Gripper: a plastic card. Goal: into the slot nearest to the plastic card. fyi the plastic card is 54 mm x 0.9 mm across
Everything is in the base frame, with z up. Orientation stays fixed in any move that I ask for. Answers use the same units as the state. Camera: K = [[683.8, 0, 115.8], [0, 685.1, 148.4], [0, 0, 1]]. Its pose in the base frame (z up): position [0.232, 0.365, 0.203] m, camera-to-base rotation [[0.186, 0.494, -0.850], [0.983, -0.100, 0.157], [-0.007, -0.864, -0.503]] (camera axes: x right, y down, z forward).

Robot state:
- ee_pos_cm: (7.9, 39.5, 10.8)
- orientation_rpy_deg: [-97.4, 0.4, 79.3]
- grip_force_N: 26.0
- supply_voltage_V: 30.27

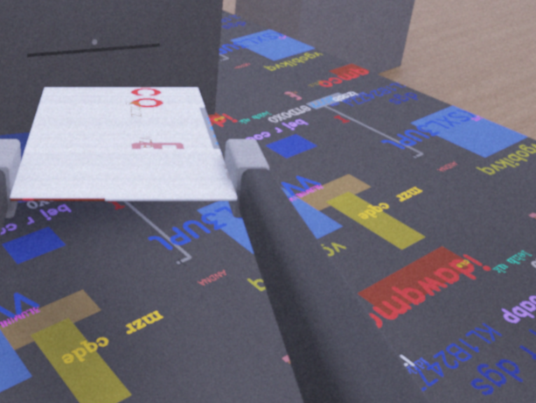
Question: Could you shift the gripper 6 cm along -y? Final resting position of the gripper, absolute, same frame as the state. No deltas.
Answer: (7.9, 33.5, 10.8)
